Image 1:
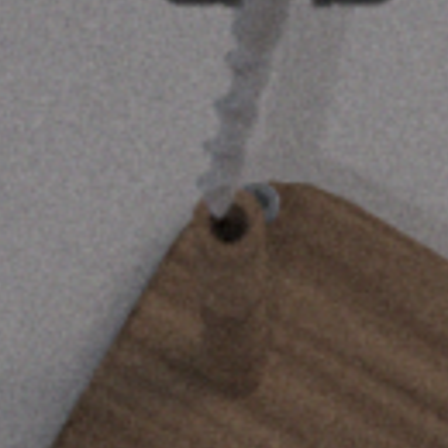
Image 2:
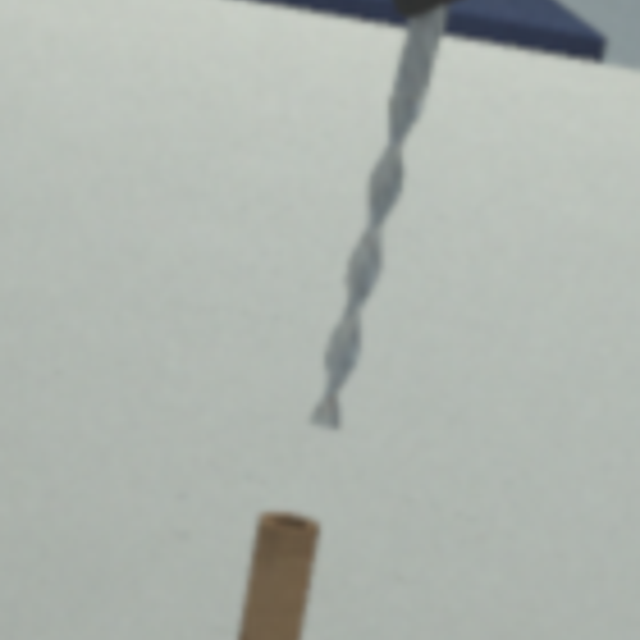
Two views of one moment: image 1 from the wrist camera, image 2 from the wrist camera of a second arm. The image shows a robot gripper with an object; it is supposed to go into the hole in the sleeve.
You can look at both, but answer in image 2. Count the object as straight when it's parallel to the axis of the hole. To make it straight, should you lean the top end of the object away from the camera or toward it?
toward
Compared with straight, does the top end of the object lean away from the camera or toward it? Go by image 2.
away
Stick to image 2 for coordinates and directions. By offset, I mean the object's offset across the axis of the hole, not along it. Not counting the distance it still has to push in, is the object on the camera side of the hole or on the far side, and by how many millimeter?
On the camera side, 1.3 mm.
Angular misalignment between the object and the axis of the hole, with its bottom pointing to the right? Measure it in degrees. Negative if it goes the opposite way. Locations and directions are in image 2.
-4
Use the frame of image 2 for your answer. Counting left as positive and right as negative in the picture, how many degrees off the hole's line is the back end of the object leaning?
-4°
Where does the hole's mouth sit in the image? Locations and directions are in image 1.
(228, 223)
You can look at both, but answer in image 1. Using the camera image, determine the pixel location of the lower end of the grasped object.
(212, 196)
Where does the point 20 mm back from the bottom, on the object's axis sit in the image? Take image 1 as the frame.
(239, 94)
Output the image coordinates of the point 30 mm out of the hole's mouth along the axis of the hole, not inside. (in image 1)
(220, 45)
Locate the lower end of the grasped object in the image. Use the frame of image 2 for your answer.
(323, 425)
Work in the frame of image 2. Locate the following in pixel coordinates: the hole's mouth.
(289, 521)
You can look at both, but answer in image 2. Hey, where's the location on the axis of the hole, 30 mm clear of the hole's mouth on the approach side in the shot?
(344, 199)
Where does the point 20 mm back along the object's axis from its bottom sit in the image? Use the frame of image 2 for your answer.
(379, 208)
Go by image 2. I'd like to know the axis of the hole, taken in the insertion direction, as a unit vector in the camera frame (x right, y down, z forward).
[-0.18, 0.95, 0.26]
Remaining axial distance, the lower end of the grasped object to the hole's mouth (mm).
9.8 mm
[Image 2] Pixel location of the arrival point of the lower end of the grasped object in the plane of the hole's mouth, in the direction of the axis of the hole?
(305, 528)
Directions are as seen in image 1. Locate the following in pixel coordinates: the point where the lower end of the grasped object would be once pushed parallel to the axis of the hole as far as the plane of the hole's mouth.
(216, 245)
